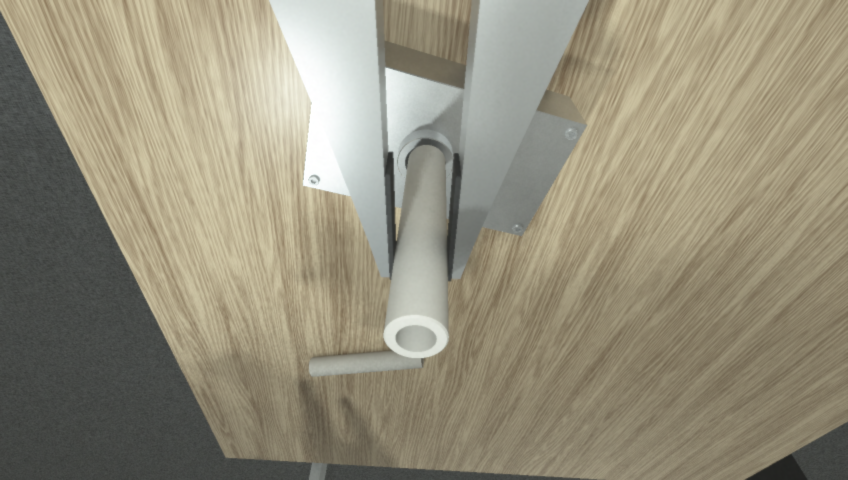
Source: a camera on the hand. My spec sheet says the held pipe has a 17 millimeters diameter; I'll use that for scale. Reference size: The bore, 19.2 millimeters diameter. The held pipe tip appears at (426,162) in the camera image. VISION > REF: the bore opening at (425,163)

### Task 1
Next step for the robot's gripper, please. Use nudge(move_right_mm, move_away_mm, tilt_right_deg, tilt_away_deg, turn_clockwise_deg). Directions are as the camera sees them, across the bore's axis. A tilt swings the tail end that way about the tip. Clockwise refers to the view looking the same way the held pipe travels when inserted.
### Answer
nudge(-0.7, 3.3, 1, 4, 0)
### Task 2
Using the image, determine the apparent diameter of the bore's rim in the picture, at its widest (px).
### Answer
41 px
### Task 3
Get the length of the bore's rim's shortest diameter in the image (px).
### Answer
35 px
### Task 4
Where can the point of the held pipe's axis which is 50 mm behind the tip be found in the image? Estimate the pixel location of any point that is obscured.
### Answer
(422,226)
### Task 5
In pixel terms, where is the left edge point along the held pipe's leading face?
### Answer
(408,162)
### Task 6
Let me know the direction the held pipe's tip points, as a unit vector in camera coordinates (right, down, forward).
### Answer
[0.03, -0.60, 0.80]
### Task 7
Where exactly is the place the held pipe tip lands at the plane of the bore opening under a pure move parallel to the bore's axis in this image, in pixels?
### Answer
(426,157)
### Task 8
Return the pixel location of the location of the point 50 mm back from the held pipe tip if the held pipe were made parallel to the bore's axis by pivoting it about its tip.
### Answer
(425,234)
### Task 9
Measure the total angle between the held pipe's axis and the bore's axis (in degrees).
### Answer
4°
